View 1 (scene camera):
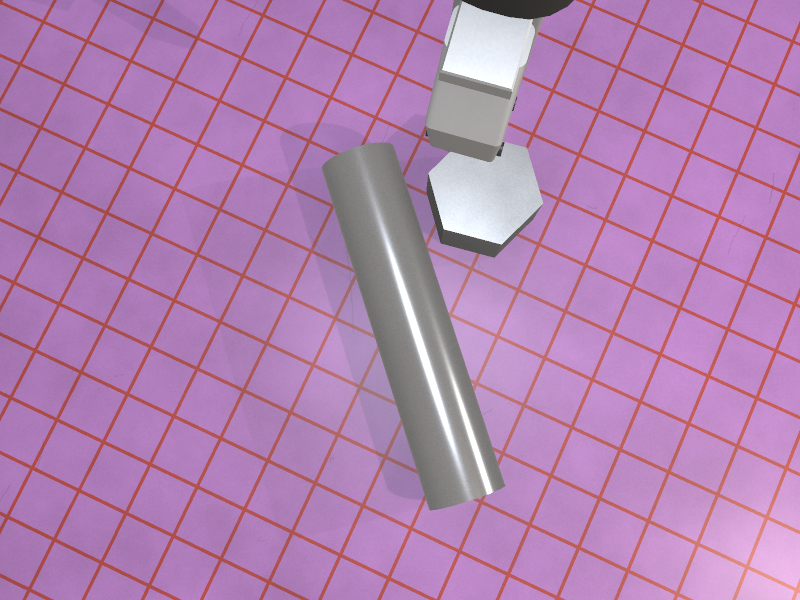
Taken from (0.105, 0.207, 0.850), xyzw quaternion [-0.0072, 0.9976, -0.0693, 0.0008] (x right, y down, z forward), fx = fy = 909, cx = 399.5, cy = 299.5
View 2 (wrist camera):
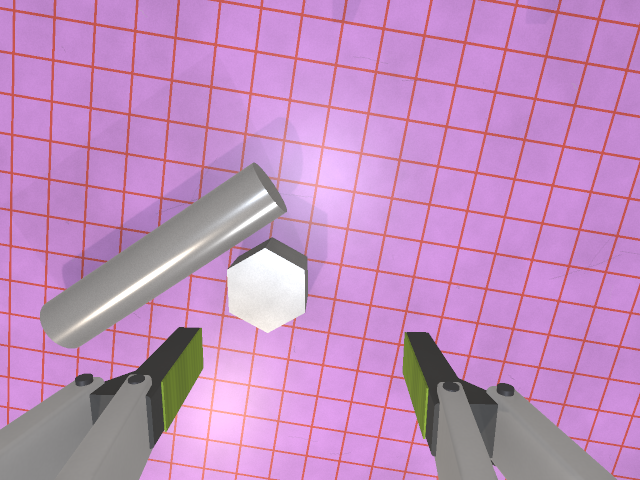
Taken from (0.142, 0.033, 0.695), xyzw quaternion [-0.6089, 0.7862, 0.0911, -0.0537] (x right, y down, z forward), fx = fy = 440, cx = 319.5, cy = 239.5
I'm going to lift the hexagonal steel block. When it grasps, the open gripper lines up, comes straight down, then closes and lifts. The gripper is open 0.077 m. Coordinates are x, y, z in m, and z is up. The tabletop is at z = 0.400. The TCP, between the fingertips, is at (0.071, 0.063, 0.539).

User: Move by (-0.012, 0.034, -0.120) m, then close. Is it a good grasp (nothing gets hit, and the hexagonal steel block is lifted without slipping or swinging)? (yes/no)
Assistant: yes
